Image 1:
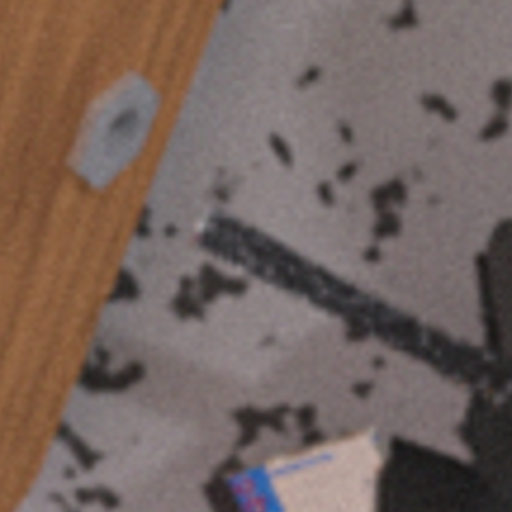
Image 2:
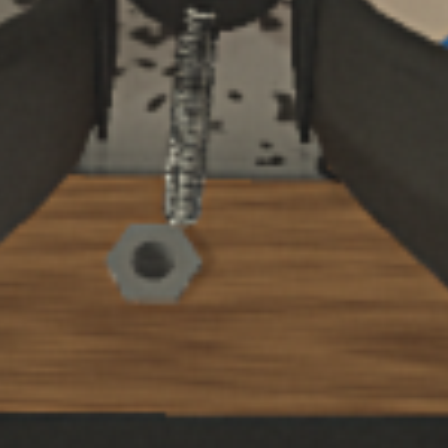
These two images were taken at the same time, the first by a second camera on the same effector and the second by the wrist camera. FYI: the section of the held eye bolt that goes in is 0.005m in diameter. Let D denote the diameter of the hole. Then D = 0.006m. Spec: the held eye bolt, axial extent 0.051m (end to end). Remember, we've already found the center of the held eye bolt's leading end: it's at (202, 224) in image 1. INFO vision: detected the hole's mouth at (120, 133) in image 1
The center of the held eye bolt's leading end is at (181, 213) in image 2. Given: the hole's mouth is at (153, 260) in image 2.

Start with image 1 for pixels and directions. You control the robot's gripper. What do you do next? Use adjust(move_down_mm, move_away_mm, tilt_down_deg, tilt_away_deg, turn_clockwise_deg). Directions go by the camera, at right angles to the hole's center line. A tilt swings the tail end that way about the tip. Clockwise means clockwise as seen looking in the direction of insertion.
adjust(-3.6, -0.4, 2, -9, 0)
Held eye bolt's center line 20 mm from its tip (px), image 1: (383, 321)
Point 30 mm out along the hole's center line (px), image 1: (377, 282)
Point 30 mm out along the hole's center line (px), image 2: (157, 115)
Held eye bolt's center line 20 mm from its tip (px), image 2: (192, 93)
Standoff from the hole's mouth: 12 mm
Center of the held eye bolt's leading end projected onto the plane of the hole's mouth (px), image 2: (178, 268)
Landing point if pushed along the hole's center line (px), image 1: (103, 165)
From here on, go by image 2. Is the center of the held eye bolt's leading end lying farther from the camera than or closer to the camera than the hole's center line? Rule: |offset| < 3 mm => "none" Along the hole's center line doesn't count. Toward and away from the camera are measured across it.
none
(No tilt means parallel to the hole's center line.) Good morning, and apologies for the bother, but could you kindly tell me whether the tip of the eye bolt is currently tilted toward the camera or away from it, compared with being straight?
Toward
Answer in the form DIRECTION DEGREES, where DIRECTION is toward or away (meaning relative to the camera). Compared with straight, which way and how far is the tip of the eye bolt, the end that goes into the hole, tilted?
toward 9
